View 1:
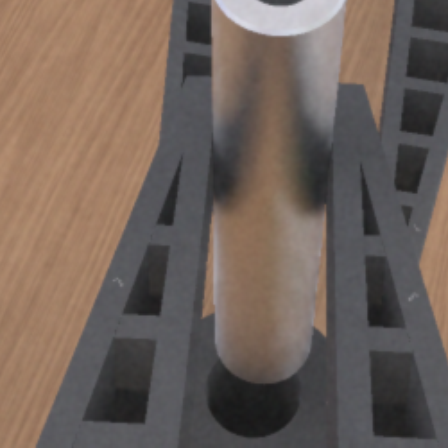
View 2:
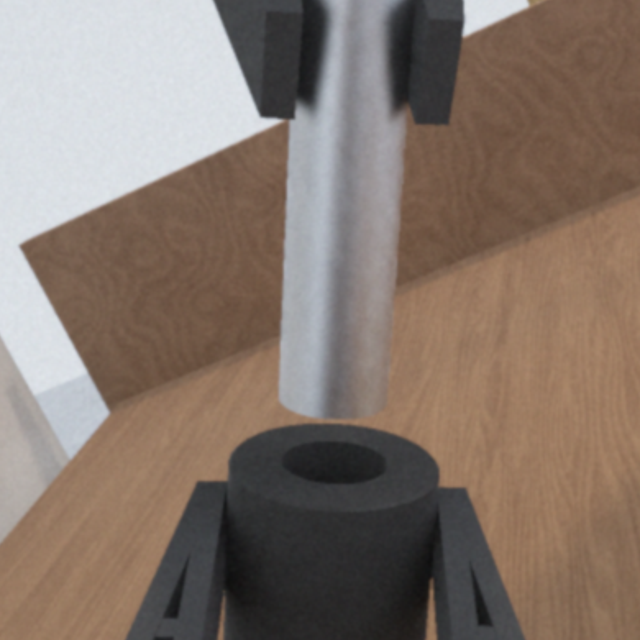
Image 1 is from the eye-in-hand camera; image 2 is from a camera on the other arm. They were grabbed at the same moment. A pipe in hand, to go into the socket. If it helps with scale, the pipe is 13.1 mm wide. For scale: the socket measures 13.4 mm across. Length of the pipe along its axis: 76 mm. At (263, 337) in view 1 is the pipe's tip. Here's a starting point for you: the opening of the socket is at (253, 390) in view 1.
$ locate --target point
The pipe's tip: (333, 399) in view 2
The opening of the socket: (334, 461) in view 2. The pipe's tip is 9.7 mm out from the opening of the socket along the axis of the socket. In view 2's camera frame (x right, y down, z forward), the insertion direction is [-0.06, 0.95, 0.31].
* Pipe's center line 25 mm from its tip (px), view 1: (267, 245)
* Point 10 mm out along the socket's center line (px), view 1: (254, 359)
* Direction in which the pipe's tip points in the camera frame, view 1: [-0.02, 0.67, 0.74]
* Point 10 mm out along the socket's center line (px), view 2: (338, 387)
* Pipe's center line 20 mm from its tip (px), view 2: (342, 237)
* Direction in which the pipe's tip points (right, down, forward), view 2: [-0.06, 0.95, 0.31]
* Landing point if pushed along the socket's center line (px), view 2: (329, 472)
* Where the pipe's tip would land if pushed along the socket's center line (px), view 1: (261, 368)
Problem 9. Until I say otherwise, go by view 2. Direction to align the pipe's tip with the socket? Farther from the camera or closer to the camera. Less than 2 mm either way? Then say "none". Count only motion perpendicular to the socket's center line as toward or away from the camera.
Farther
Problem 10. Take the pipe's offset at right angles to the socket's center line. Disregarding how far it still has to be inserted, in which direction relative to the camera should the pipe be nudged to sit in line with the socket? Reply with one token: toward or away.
away
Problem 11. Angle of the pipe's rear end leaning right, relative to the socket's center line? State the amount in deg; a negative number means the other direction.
0
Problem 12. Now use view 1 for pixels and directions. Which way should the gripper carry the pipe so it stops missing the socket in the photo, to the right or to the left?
It should carry it to the left.
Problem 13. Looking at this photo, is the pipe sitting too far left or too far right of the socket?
It's sitting too far right.
